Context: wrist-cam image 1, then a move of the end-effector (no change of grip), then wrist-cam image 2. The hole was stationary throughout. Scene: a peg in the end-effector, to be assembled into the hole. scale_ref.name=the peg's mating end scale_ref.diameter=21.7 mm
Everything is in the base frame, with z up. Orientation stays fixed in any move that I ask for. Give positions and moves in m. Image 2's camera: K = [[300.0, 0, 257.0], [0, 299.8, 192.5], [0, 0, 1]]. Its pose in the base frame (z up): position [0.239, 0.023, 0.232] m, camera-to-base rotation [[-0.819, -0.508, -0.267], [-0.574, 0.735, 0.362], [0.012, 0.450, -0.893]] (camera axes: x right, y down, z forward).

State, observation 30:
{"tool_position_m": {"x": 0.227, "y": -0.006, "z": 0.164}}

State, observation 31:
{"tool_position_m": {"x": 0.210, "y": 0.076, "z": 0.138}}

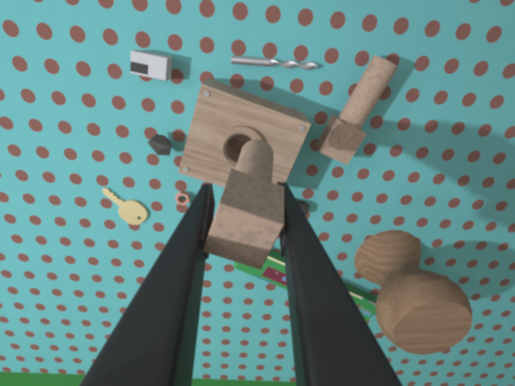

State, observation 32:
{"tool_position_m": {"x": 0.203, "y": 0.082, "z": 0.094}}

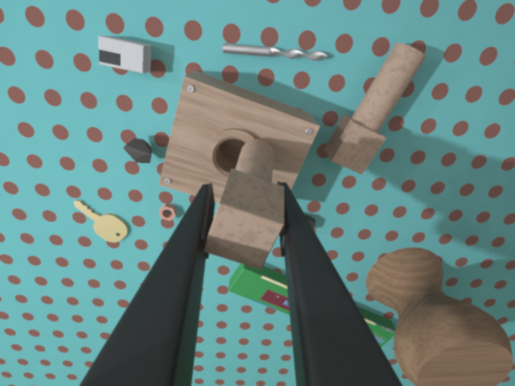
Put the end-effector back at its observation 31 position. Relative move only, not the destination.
{"x": 0.007, "y": -0.006, "z": 0.044}
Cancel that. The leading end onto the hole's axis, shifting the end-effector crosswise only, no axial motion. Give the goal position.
{"x": 0.214, "y": 0.093, "z": 0.094}
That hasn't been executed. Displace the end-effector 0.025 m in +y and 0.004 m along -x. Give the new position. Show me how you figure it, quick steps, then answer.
Now at {"x": 0.203, "y": 0.082, "z": 0.094}
Move by {"x": -0.004, "y": 0.025, "z": 0.000}
x: 0.203 - 0.004 = 0.199
y: 0.082 + 0.025 = 0.107
z: 0.094 + 0.000 = 0.094
Answer: {"x": 0.199, "y": 0.107, "z": 0.094}
